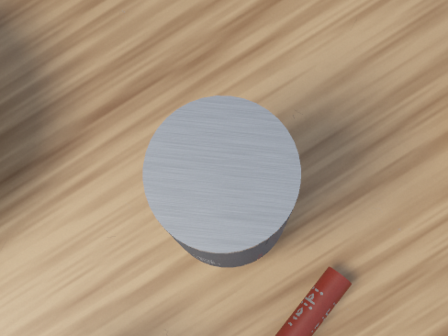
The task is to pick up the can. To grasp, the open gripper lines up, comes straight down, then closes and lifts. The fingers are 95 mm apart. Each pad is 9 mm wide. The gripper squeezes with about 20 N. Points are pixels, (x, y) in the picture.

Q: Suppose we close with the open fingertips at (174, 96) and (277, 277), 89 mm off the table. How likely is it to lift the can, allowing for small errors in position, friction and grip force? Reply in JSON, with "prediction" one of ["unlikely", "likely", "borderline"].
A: {"prediction": "likely"}
